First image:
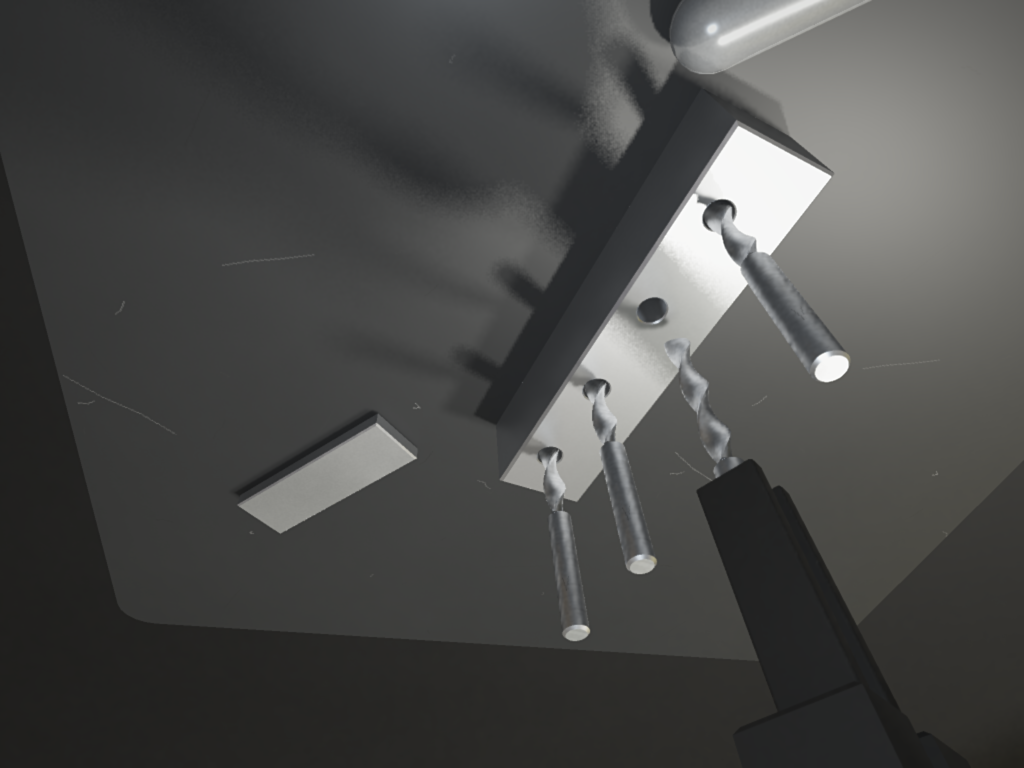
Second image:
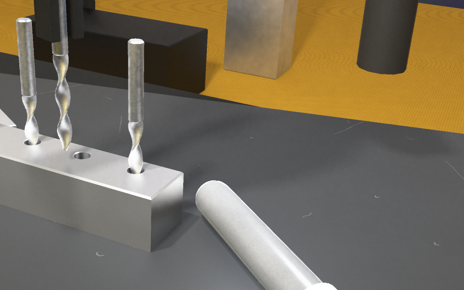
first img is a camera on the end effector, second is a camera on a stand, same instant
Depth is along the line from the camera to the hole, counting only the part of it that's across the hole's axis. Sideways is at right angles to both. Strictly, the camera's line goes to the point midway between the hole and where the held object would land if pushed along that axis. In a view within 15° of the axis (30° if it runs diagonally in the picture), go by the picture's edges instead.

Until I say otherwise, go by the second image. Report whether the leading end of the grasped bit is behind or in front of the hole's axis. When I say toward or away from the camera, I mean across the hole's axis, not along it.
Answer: In front
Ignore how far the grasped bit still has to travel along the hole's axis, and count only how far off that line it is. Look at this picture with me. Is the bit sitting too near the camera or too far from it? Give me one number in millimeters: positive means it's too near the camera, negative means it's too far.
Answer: +4.6 mm
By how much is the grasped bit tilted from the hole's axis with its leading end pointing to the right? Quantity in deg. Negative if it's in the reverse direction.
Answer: 0.5
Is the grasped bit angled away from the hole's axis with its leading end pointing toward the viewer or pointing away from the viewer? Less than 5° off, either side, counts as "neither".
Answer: neither
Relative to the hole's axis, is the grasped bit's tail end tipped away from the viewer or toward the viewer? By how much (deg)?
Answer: Away, 0.7°
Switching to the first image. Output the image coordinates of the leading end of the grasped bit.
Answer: [676, 342]
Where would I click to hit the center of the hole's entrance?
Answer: [652, 311]
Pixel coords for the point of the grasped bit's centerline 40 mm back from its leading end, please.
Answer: [721, 448]
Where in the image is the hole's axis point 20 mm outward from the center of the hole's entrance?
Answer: [670, 354]
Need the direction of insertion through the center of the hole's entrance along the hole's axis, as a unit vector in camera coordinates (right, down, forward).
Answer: [-0.06, -0.63, 0.78]
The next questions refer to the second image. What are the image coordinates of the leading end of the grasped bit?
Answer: [65, 147]
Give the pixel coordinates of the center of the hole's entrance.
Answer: [82, 155]
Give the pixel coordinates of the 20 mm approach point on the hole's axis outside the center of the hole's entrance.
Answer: [80, 116]
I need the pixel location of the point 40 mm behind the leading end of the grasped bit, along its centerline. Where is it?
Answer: [61, 65]
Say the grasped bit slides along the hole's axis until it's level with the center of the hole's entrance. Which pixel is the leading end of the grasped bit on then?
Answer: [66, 160]
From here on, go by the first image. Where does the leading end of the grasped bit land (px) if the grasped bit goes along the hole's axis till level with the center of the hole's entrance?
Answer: [670, 329]
